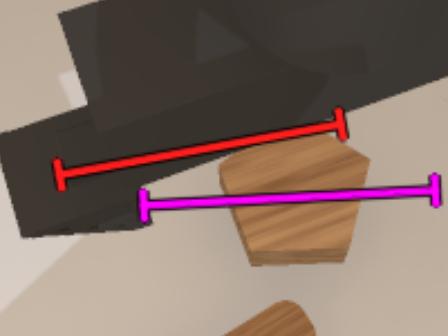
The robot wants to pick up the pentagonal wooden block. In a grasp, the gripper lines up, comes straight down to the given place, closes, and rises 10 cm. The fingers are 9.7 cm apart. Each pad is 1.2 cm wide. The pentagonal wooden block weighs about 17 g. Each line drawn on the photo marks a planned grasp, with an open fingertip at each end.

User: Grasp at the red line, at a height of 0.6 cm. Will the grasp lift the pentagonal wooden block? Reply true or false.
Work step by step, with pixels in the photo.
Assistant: Open fingertips: (59, 174) and (340, 124)
Way in: clear.
The fingers overlap it by 1.2 cm from their tips.
They only catch its edge, so the first finger pushes it aside.
Answer: false
